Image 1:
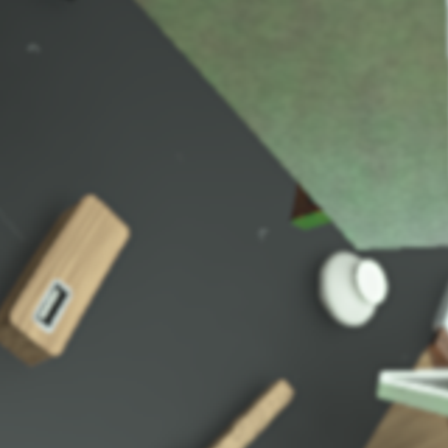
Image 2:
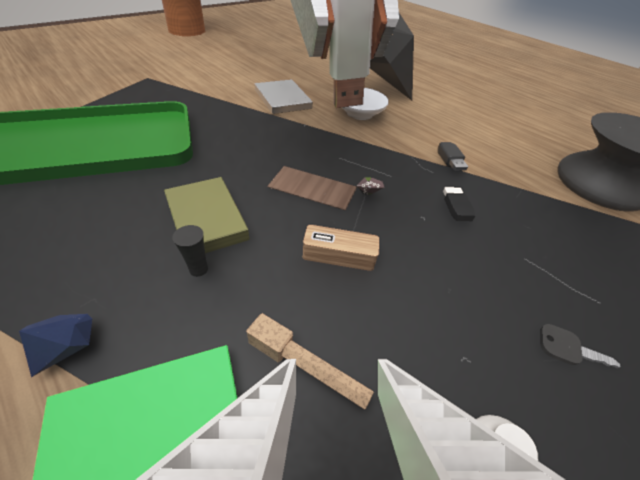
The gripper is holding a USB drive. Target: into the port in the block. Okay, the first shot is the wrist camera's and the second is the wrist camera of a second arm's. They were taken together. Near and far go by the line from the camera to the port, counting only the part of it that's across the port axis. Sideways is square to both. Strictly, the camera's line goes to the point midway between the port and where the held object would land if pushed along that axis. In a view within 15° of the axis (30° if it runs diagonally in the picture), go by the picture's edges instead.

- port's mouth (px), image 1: [52, 305]
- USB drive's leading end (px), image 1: [302, 198]
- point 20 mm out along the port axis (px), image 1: [88, 285]
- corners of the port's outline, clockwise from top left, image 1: [56, 281], [69, 293], [48, 329], [35, 317]
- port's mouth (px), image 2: [323, 237]
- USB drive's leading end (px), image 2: [348, 104]
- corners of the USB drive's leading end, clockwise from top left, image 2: [333, 104], [360, 100], [363, 105], [335, 108]
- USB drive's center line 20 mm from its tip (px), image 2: [349, 53]
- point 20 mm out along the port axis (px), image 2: [325, 213]
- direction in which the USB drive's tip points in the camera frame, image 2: [0.03, 0.69, 0.72]
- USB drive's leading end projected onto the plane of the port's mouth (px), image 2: [329, 245]
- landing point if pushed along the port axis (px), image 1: [77, 306]
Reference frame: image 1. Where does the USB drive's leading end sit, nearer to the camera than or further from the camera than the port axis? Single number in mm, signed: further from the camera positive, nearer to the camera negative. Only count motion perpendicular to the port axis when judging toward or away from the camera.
7.3
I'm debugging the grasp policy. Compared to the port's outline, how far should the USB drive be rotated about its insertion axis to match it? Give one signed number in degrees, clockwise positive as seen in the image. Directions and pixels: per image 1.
21°
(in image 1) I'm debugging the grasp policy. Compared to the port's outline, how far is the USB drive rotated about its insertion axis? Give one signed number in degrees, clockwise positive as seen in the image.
-21°
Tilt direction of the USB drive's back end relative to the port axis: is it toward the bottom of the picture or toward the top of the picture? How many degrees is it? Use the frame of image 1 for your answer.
3° down
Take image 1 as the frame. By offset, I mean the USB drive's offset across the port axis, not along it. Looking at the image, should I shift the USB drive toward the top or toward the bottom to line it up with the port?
Shift it toward the top of the image.
